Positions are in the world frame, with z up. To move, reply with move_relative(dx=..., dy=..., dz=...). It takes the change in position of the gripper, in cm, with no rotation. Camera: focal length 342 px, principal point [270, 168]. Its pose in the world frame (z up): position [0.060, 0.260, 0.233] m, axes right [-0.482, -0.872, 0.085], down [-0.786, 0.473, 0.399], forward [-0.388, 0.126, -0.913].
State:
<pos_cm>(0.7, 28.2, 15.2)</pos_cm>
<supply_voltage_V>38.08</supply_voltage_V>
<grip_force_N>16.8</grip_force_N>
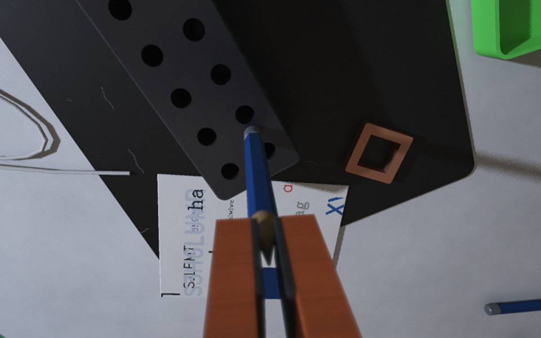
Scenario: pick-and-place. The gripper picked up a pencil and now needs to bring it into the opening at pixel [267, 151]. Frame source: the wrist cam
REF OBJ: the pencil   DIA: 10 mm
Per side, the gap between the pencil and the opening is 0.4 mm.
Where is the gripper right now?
(0.7, 28.2, 15.2)
